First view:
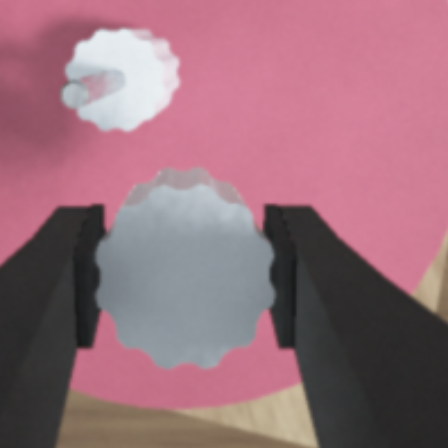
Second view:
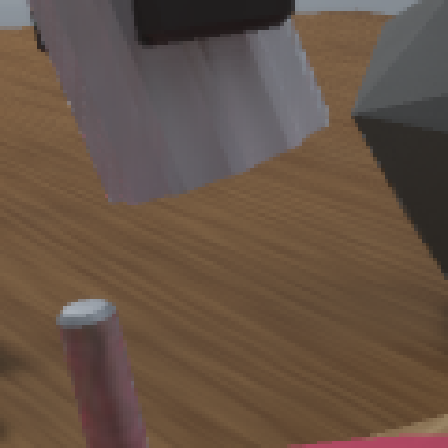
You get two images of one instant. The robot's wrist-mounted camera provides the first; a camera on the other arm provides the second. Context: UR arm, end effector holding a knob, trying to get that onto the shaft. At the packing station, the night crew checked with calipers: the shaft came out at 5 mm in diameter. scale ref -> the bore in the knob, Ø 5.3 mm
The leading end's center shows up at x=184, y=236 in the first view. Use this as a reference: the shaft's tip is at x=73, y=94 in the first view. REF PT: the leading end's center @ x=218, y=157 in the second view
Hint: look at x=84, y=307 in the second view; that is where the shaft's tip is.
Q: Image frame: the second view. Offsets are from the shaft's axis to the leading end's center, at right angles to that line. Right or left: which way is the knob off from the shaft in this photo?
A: It's off to the right.
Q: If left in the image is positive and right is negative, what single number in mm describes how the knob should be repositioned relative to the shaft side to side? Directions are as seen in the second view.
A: +14.3 mm
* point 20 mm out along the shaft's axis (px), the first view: x=29, y=109
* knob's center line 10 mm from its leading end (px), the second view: x=179, y=61
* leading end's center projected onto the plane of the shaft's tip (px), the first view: x=186, y=229
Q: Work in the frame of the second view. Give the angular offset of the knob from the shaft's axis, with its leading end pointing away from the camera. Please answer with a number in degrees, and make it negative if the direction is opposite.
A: -4
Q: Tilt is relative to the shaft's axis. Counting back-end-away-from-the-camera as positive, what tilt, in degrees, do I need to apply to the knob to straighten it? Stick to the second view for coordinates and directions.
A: -4 degrees
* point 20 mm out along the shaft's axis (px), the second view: x=28, y=73
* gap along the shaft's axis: 3.3 mm
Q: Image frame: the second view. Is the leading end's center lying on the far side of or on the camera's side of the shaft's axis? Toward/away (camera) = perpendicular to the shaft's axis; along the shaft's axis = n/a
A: far side
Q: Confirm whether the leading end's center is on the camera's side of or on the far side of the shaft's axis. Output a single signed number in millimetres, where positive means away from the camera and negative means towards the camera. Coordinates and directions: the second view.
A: +25.6
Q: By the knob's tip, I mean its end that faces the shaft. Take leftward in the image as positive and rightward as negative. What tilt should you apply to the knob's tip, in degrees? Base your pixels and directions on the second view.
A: 9°
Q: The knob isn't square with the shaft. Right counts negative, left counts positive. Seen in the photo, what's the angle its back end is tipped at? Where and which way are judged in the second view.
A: 9°
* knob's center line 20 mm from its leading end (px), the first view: x=184, y=268
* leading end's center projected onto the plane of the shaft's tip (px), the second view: x=225, y=190
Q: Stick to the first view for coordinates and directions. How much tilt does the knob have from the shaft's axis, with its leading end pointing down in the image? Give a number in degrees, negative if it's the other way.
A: +7
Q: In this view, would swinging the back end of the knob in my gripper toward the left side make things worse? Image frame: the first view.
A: No
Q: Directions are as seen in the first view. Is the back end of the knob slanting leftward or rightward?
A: It slants rightward.
